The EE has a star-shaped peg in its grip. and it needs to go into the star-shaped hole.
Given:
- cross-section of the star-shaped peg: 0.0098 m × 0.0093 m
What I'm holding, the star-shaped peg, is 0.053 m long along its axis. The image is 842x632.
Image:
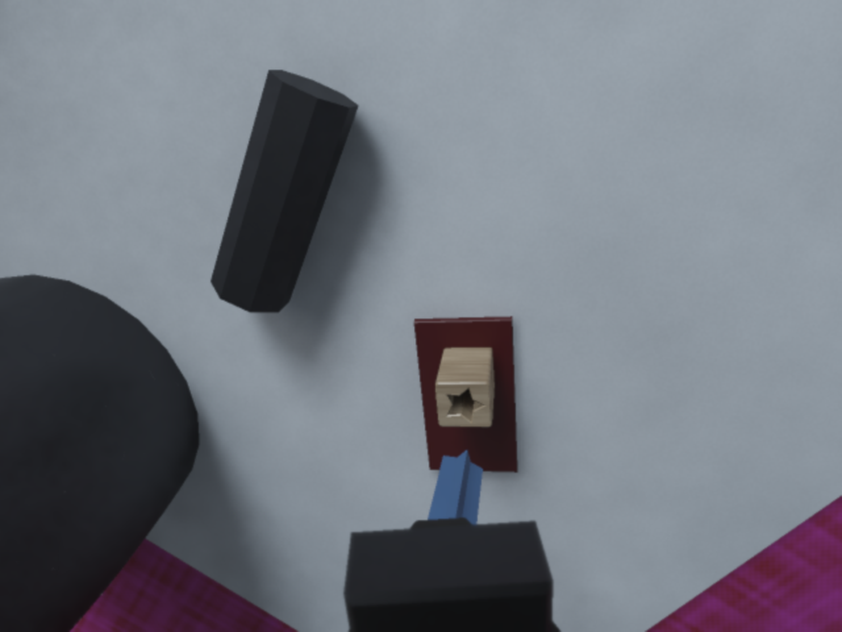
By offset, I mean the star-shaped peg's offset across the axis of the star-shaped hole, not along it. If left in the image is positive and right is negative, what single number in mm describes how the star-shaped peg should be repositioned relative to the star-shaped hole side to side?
+1.6 mm
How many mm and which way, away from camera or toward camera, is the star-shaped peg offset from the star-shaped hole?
2.4 mm away from the camera.
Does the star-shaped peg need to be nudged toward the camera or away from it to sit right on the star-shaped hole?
Toward it
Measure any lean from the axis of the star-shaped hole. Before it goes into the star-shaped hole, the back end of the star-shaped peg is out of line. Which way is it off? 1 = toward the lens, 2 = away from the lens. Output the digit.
1
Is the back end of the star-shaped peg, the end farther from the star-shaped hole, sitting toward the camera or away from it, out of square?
Toward the camera
